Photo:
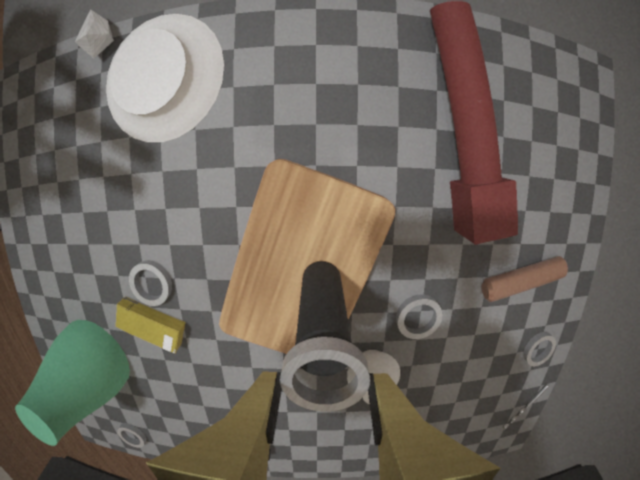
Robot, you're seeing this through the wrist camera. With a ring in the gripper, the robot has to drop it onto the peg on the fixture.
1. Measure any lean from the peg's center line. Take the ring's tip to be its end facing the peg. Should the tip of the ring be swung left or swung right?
It should be swung left.
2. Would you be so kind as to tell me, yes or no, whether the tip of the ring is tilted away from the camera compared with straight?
No
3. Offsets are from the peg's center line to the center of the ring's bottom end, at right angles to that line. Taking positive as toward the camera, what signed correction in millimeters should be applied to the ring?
+2.0 mm
